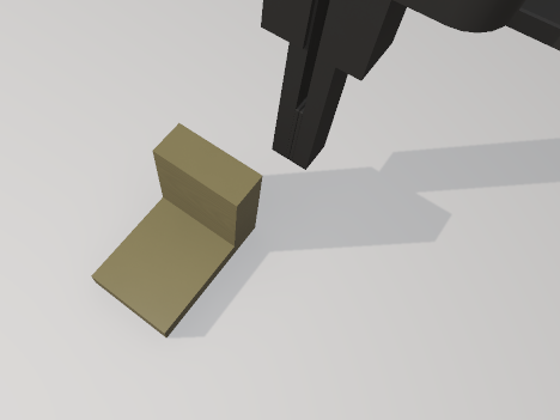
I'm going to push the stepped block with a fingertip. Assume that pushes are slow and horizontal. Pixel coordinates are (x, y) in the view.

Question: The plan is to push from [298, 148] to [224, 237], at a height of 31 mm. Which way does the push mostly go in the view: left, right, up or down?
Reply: down

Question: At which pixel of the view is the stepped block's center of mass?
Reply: [192, 218]

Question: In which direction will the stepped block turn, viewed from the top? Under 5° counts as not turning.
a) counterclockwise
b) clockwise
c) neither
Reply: b
